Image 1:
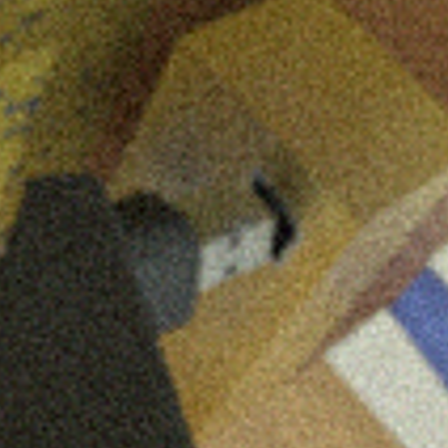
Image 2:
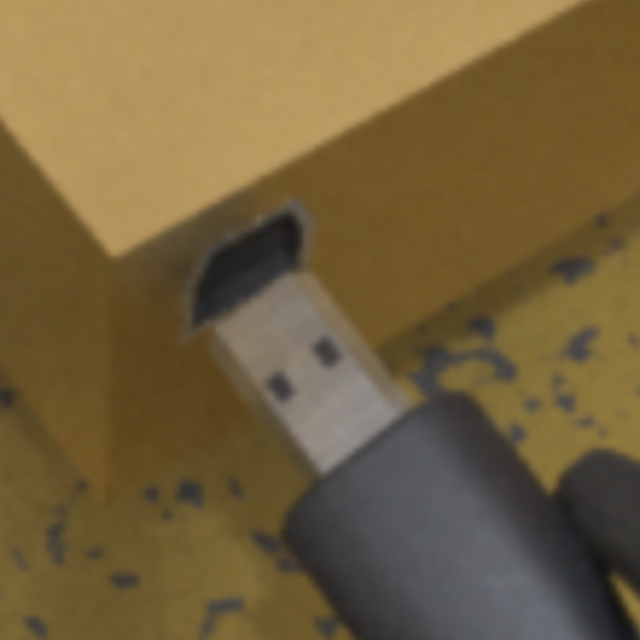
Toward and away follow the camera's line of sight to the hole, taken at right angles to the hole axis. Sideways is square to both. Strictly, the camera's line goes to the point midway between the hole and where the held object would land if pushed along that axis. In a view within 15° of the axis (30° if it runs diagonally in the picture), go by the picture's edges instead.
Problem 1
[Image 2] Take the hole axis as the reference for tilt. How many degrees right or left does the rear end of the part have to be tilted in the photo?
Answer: 3° right.
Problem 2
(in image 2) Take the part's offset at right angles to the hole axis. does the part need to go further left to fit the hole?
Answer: no
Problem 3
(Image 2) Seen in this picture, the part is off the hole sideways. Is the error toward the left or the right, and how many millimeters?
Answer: Toward the left, 1.3 mm
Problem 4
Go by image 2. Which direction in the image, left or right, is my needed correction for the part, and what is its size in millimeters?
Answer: Right, 1.3 mm
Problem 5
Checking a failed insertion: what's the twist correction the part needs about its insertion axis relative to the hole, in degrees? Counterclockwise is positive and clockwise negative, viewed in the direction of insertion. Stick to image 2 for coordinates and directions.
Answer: -23°
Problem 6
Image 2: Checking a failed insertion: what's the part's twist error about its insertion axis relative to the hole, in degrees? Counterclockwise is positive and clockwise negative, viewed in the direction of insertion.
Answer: 23°
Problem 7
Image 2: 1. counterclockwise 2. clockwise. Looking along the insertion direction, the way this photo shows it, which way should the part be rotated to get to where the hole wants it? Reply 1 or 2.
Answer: 2
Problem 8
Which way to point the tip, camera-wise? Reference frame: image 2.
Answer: Away from the camera.
